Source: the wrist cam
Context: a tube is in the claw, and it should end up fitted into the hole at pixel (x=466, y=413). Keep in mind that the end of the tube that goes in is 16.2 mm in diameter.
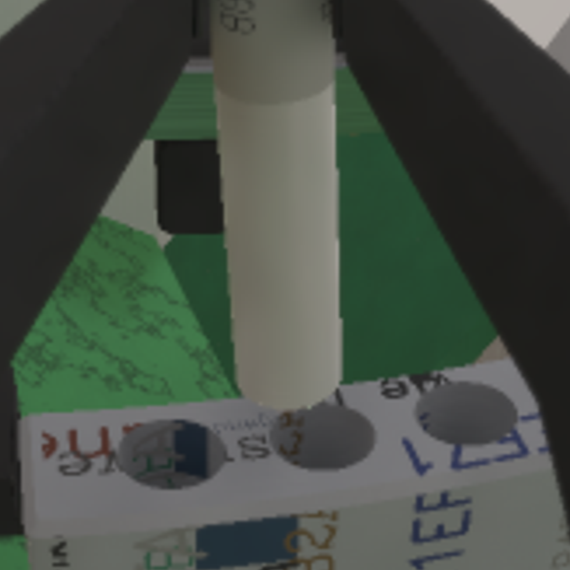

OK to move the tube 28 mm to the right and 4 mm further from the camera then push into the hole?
Not yet. Tilt the tube's back end 3° to the right, pivoting on its tip. Then make that move, and guide it straight in.

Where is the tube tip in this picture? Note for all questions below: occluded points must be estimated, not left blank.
(289, 380)

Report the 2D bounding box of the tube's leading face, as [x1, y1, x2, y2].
[242, 351, 335, 410]

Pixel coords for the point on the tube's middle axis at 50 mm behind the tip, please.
(275, 105)

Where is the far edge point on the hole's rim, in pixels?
(465, 381)

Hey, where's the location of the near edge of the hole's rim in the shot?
(466, 446)

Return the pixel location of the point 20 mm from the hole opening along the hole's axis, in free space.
(478, 317)

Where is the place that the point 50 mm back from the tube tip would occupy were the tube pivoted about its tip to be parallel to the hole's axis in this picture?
(296, 100)

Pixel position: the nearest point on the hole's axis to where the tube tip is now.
(471, 373)

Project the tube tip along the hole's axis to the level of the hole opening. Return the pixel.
(287, 419)
